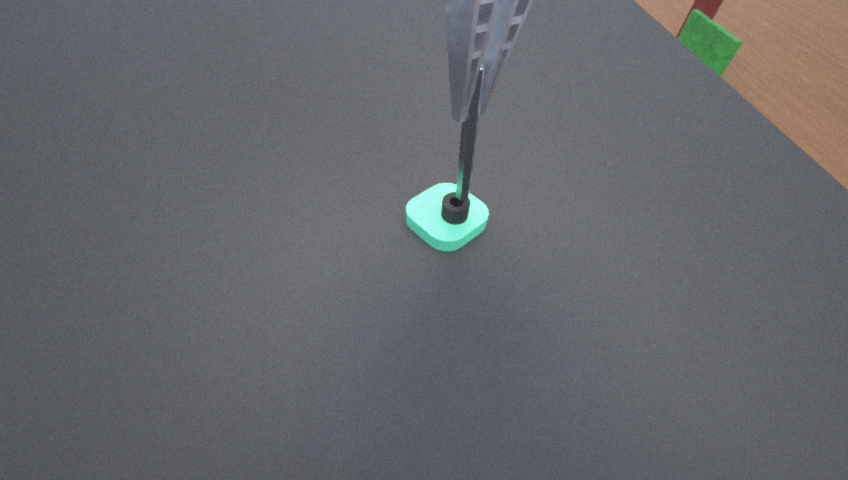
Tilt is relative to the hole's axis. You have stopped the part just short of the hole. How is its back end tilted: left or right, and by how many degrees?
Left, 2°
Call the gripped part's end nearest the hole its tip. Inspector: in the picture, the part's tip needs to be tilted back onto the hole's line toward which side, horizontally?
Left
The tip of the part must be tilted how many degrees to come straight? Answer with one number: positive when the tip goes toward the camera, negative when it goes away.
+2°
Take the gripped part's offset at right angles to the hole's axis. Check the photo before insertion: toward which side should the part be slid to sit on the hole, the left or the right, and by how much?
The left, 2.7 mm
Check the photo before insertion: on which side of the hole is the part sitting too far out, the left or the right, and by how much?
The right, 2.7 mm
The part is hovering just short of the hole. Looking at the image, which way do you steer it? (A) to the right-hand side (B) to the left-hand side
B
